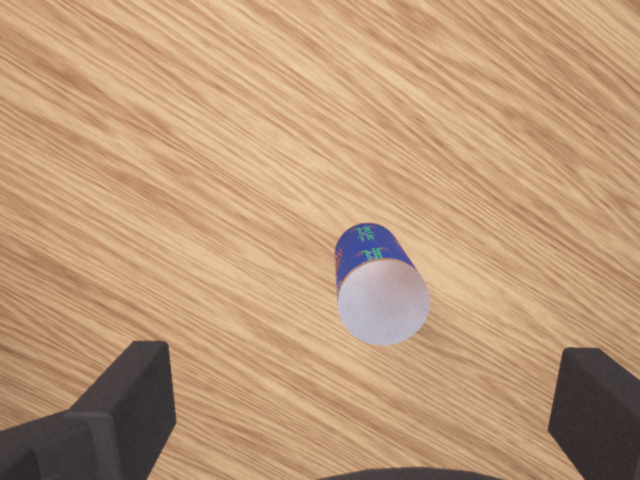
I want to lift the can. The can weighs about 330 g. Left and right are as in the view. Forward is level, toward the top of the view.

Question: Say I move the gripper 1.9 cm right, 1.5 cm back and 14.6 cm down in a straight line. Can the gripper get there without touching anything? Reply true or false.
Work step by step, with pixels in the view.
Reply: Path of the gripper's tip: [362, 387] to [370, 262]
Height above the table: 29.1 cm to 14.4 cm
Nothing is in the way.
Answer: true
